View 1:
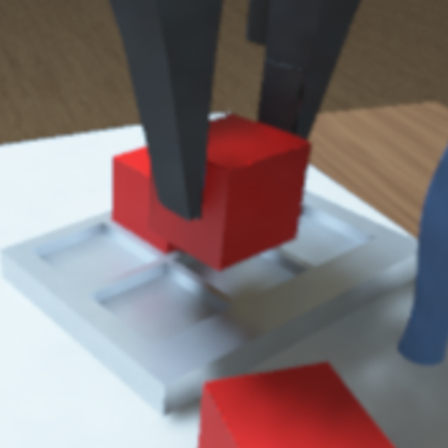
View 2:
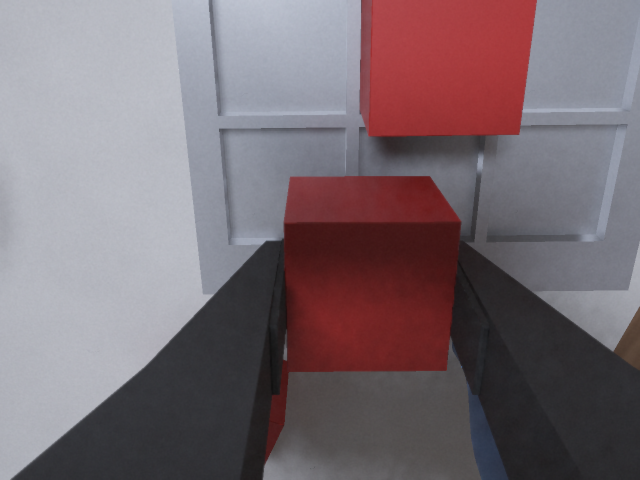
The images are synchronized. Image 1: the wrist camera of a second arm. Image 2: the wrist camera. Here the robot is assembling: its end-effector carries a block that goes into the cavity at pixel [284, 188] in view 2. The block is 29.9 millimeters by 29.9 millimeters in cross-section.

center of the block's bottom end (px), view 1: (221, 234)
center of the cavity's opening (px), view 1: (159, 300)
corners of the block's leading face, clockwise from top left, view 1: (148, 230), (223, 202), (297, 239), (219, 272)
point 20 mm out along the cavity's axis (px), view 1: (162, 242)
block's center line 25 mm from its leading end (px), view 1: (229, 151)
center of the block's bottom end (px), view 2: (358, 240)
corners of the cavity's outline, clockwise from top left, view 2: (218, 128), (346, 127), (345, 243), (228, 244)
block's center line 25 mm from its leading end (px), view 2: (368, 292)
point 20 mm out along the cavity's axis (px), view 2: (279, 217)
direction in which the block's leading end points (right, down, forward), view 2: [-0.01, -0.38, 0.93]
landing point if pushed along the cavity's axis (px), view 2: (353, 210)
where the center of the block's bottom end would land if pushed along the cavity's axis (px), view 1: (215, 290)

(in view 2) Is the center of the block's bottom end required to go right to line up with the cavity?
no

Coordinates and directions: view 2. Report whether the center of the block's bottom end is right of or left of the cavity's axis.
right

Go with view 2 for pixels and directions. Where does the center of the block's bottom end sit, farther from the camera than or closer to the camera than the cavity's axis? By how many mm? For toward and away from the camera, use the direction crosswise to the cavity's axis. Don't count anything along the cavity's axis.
farther, 6 mm

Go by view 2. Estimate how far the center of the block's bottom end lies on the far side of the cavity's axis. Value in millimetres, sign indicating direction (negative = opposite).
6

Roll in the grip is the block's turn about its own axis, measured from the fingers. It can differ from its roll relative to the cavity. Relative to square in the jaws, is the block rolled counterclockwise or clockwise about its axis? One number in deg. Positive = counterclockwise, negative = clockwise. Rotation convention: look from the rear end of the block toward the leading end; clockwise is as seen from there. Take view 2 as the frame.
0

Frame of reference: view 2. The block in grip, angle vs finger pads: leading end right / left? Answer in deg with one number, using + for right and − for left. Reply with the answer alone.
-1

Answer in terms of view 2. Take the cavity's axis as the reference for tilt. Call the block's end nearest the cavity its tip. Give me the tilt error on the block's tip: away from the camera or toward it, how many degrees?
Away from the camera, 2°

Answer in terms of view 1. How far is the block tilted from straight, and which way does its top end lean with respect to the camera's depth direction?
2 degrees, top end away from the camera

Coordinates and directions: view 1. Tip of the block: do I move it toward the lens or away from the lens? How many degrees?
Away from the lens, 2°
